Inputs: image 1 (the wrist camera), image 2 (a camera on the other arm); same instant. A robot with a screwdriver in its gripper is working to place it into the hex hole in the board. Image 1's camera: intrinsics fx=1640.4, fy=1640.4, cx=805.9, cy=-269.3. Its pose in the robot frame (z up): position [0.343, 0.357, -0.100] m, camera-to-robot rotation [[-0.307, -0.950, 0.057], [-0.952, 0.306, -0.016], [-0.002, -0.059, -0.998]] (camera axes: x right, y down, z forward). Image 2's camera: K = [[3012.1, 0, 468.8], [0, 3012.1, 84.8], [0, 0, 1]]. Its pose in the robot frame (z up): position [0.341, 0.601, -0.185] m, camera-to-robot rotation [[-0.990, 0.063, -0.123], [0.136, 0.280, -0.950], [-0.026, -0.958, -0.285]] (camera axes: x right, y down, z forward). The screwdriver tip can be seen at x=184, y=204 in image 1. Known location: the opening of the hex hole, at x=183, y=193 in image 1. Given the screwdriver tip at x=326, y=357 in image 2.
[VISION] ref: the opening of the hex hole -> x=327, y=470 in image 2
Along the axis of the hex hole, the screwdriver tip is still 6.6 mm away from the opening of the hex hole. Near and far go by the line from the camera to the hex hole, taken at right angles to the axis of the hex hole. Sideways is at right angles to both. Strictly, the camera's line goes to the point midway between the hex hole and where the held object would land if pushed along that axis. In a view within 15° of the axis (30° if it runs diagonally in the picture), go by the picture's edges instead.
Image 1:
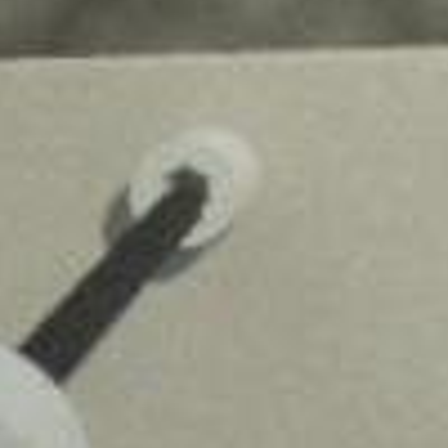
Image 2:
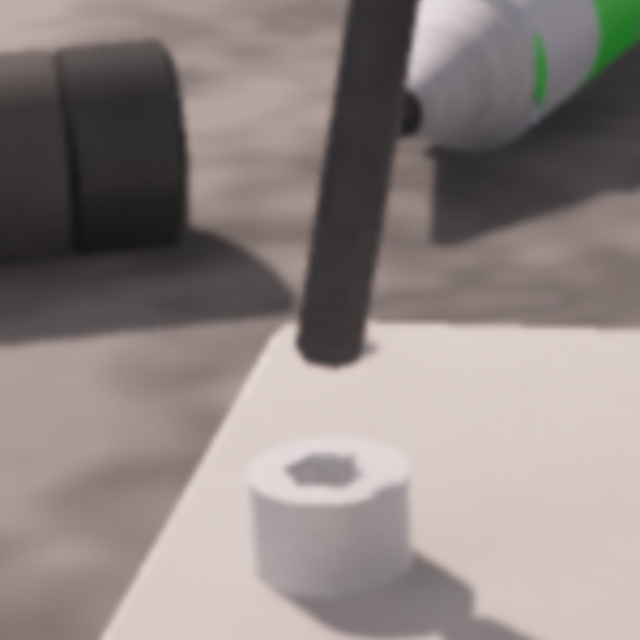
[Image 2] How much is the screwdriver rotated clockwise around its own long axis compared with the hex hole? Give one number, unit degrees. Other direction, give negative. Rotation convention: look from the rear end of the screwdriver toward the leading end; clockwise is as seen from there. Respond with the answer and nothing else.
2
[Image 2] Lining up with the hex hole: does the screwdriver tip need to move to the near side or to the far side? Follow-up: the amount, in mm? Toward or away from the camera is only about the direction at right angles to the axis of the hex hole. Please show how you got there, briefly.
Image 2: leading end at x=326, y=357, hex hole at x=327, y=470
Image 1: leading end at x=184, y=204, hex hole at x=183, y=193
Let g be the gap along the axis, d the offset away from image 2's camera, and s the offset to the right in image 2
s ≈ 0.2 mm
In image 2 it looks 7.1 mm out along the axis: 0.92 g + 0.4 d = 7.1
In image 1 it looks 0.4 mm out along the axis: 0.4 g - 0.88 d + 0.26 s = 0.4
Solving: g = 6.6 mm, d = 2.6 mm
So: near side, 2.6 mm
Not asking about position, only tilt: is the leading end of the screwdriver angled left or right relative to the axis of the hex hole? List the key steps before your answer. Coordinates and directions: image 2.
Leading end at x=326, y=357
20 mm back along its center line: x=374, y=62
If it were straight, that would be at x=313, y=55
The difference has a component of 60.6 px right
At about 16.28 px/mm, that's 60.6 / 16.28 = 3.7 mm
Its rear end leans asin(3.7 / 20) = 11° that way, so its leading end points left
So: left
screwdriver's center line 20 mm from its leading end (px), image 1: x=91, y=308
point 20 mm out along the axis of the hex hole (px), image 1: x=93, y=245
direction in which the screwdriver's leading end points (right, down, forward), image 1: [0.00, -0.13, 0.99]
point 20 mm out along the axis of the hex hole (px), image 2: x=315, y=169
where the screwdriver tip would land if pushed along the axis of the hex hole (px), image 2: x=330, y=453
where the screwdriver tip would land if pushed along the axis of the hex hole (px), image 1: x=209, y=189
